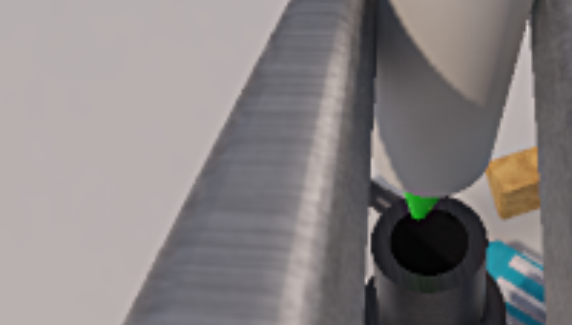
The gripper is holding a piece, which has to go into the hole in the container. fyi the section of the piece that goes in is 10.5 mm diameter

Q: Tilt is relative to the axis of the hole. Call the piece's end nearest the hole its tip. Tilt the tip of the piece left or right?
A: Right

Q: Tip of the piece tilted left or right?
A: Left

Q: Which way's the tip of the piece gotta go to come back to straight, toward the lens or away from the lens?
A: Toward

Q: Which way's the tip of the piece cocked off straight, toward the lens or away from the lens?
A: Away

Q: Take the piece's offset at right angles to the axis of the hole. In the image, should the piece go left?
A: No
